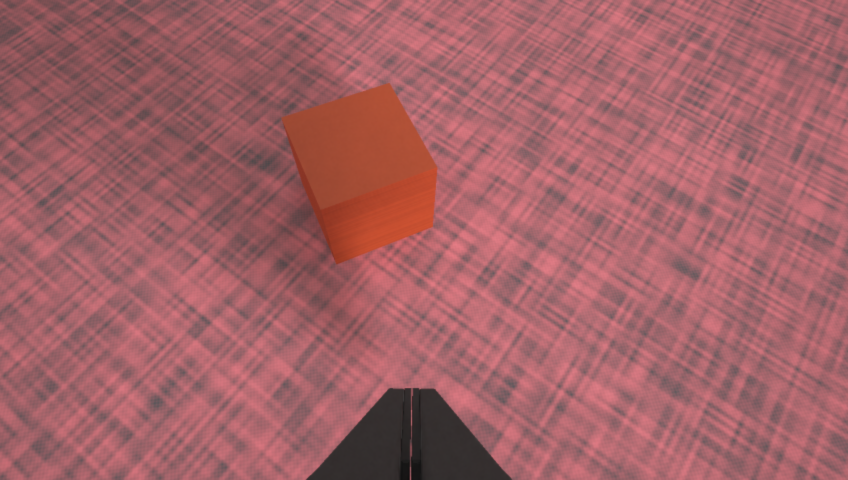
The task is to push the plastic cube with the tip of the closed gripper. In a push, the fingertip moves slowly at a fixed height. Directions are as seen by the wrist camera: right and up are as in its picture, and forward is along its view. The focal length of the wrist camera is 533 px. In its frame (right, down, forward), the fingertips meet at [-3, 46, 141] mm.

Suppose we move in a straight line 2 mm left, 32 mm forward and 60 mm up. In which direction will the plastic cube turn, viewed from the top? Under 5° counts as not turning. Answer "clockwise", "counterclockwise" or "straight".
counterclockwise

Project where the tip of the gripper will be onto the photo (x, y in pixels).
[408, 195]
